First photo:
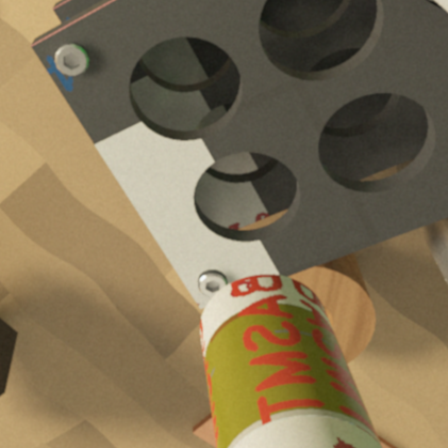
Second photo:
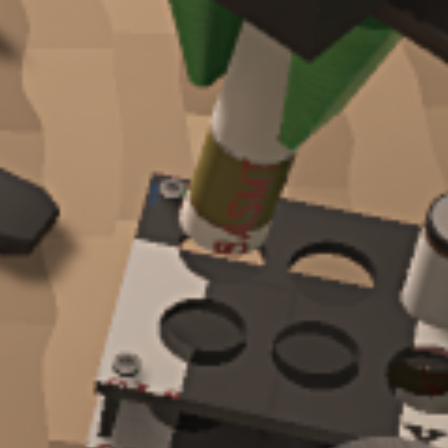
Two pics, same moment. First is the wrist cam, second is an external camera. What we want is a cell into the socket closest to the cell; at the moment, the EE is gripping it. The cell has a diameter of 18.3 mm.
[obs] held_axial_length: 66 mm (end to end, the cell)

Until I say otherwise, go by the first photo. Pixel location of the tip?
(262, 325)
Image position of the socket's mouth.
(246, 198)
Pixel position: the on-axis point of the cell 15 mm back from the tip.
(283, 400)
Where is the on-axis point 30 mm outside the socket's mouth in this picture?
(261, 304)
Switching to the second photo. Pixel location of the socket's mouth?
(203, 331)
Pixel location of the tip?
(223, 224)
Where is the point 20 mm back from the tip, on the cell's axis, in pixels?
(248, 154)
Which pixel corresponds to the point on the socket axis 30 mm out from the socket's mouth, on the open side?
(223, 235)
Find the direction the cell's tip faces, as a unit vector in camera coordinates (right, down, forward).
[-0.12, 0.58, 0.80]
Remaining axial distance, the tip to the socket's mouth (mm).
33.6 mm
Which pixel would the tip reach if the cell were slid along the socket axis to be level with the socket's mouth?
(200, 333)
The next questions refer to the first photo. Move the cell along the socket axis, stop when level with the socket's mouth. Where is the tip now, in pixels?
(245, 202)
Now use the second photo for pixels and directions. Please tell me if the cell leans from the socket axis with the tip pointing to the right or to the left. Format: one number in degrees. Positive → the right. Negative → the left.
-6
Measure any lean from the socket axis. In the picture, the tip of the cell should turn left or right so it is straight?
right
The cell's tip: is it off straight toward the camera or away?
Toward, by 2°.
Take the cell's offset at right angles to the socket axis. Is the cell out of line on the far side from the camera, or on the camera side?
On the camera side, 0.7 mm.
